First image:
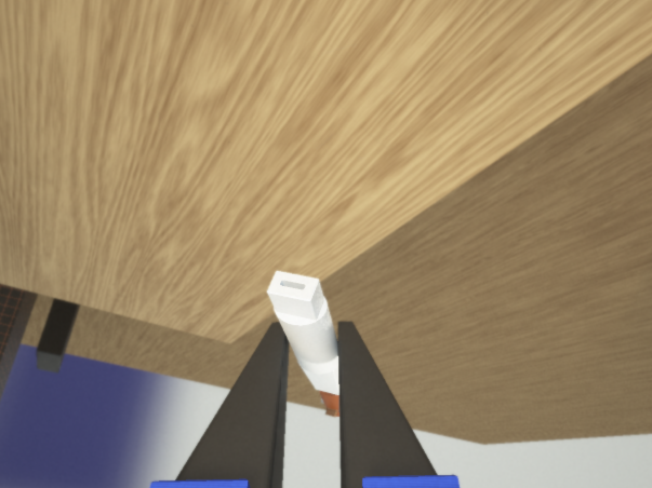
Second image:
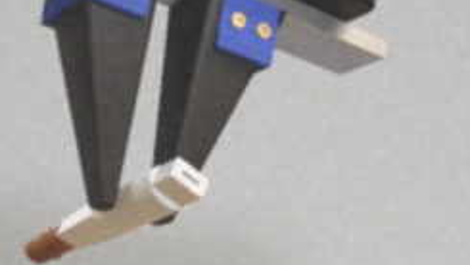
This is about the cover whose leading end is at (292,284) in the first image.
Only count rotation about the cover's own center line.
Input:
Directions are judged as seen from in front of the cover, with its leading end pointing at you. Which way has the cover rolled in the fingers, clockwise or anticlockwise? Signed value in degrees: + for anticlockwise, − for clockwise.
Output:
-19

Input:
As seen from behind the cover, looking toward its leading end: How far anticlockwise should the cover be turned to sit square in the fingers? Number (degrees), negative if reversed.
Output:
-19
